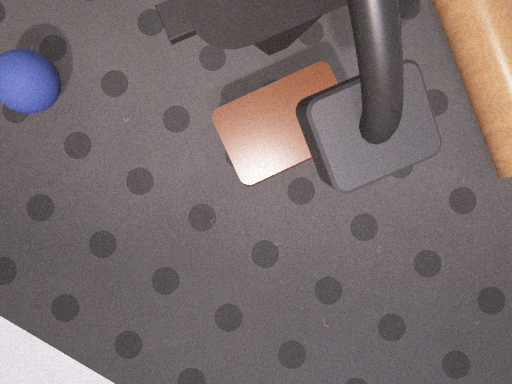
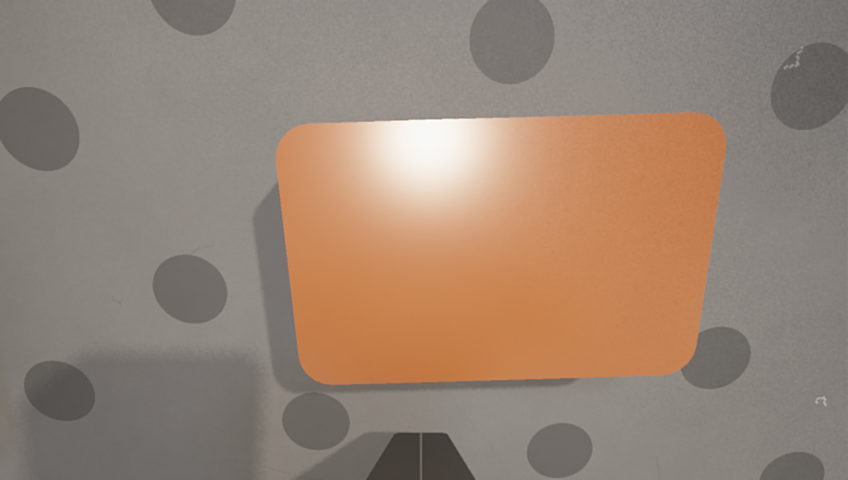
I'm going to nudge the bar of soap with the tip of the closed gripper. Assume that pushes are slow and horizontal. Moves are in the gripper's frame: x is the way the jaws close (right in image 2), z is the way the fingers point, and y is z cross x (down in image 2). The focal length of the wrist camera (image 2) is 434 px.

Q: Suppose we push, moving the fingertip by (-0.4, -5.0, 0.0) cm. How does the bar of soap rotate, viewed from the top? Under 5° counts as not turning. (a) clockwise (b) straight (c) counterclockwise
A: a
